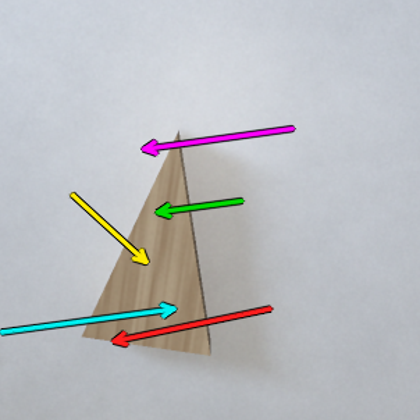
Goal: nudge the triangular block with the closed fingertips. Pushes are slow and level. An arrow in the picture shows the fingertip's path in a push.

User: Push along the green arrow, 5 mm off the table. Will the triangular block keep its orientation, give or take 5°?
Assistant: No
